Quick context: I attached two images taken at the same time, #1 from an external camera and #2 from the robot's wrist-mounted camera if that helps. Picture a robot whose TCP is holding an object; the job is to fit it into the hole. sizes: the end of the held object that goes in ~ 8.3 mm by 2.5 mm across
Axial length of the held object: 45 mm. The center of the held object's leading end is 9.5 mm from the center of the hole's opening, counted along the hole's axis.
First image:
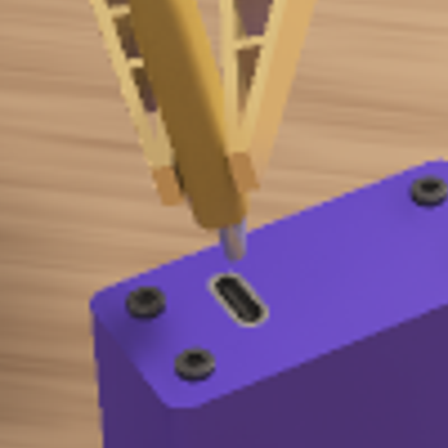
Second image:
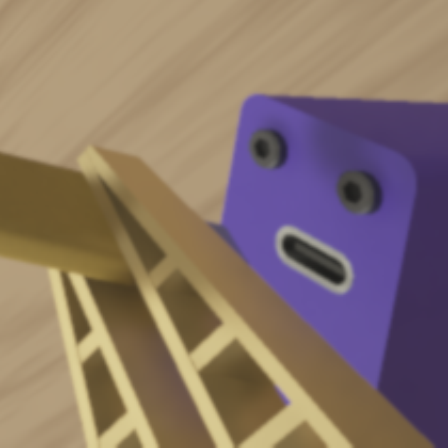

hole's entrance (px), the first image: [238, 299]
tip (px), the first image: [235, 236]
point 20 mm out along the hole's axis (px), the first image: [229, 165]
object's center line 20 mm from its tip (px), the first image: [196, 113]
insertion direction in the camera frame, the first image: [-0.02, 0.82, 0.57]
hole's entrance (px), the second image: [313, 258]
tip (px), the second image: [235, 258]
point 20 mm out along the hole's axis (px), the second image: [148, 255]
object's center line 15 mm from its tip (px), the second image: [116, 230]
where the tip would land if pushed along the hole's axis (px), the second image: [312, 259]
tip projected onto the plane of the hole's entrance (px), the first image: [240, 299]

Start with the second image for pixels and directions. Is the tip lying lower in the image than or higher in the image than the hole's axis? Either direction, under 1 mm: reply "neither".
neither

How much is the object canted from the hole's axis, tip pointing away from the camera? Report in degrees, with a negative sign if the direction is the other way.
5

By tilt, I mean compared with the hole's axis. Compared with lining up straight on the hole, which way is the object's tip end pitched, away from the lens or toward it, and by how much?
Away from the lens, 5°

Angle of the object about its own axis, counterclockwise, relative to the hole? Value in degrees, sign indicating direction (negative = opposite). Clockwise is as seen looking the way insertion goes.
-27

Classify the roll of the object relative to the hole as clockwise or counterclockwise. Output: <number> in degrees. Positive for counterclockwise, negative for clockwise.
-27

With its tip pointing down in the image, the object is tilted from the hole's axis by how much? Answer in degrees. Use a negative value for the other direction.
10

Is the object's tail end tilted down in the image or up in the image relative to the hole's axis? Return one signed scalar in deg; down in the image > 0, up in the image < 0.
-10

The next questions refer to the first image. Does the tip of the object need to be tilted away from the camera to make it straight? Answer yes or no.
no

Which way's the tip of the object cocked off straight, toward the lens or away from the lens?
Away
